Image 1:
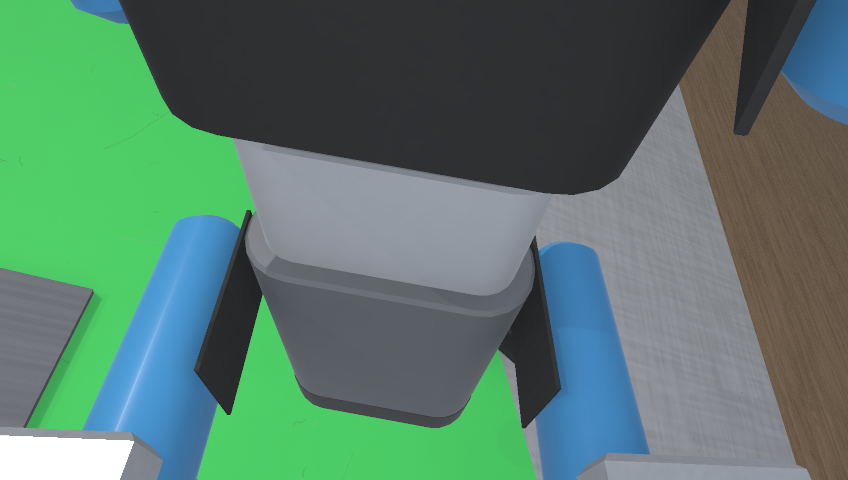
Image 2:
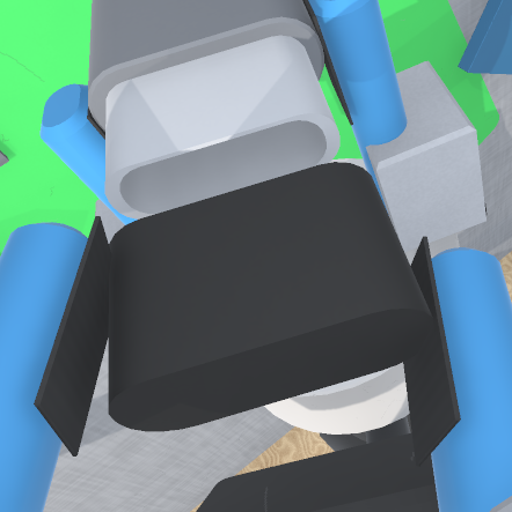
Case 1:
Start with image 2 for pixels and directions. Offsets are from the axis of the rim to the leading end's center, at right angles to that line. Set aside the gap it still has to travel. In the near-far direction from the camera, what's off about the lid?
It's too far from the camera.

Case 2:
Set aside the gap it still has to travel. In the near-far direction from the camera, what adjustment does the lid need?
Move it nearer the camera.

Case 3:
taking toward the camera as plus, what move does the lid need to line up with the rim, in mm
+5 mm

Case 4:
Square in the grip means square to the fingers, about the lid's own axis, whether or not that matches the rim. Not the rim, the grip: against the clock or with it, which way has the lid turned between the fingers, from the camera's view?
against

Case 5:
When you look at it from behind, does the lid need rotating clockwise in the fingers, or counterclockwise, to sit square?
clockwise

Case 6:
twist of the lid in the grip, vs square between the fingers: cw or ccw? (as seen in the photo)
ccw

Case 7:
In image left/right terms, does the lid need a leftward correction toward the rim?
Yes

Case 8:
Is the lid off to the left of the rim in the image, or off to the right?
It's off to the right.
